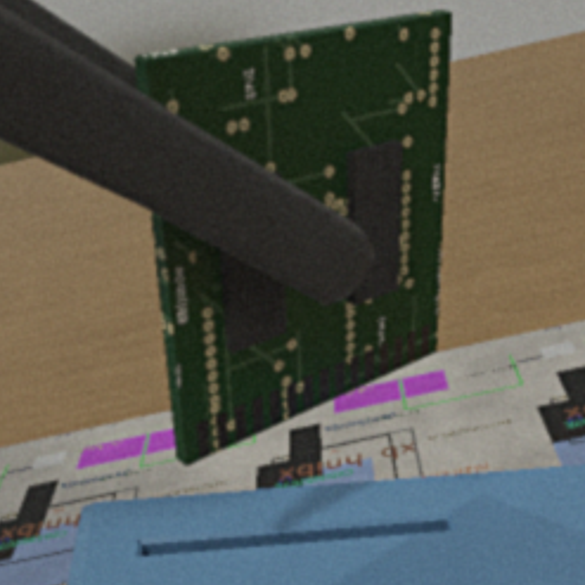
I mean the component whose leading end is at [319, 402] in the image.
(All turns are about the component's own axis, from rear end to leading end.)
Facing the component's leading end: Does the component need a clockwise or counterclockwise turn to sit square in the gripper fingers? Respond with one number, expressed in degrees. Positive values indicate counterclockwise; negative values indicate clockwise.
23

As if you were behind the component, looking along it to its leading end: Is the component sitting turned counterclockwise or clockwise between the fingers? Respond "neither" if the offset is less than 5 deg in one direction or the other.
Counterclockwise

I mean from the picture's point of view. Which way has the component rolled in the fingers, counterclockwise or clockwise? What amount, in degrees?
Counterclockwise, 23 deg
